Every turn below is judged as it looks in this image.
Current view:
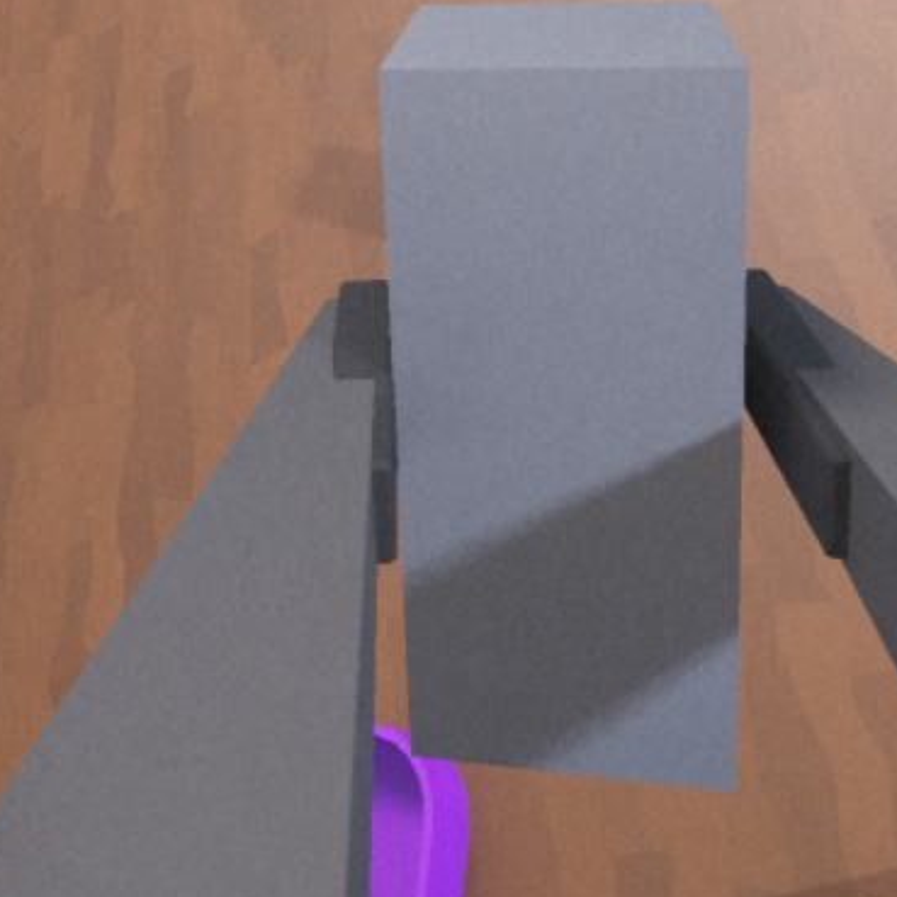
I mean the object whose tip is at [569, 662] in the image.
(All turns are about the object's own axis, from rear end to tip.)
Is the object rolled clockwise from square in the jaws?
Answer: Yes
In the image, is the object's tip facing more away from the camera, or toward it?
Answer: Away
